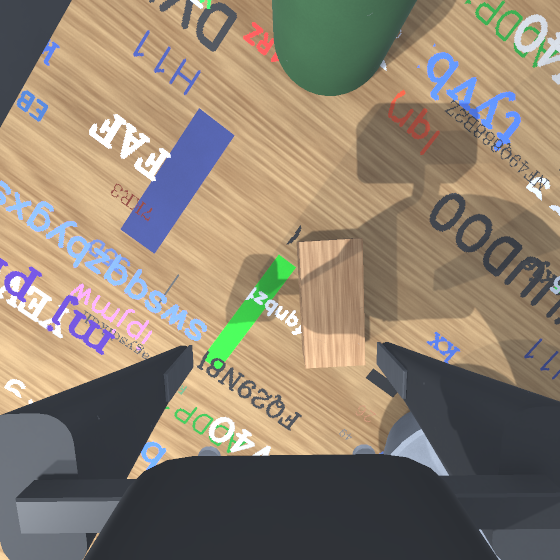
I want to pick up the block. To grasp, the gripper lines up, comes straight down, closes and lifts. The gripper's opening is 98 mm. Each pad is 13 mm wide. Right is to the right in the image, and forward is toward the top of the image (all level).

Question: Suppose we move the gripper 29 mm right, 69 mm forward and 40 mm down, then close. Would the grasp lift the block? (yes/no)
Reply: no
